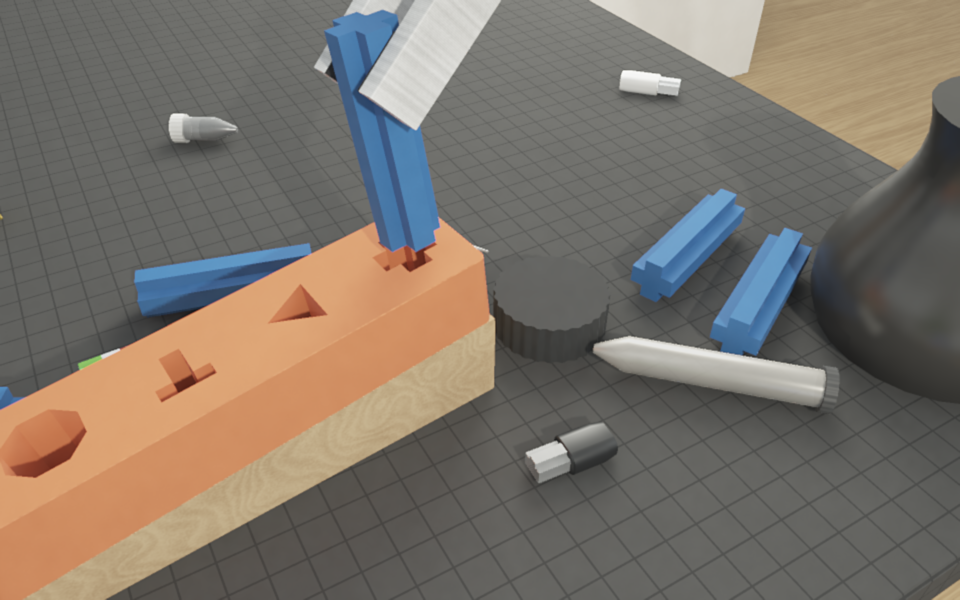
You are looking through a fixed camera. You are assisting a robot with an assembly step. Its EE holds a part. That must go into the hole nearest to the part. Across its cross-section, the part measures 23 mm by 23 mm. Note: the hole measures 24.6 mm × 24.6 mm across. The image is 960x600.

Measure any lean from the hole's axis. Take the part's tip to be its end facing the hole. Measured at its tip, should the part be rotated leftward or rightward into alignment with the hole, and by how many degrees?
Leftward, 2.1°

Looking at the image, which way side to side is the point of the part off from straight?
Right

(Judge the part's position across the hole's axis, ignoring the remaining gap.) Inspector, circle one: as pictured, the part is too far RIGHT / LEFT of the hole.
Right

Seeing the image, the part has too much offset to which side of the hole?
The right

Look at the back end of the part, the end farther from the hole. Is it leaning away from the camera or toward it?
Away

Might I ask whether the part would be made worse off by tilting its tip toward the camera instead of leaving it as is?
Yes

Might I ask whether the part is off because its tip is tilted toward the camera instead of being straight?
Yes
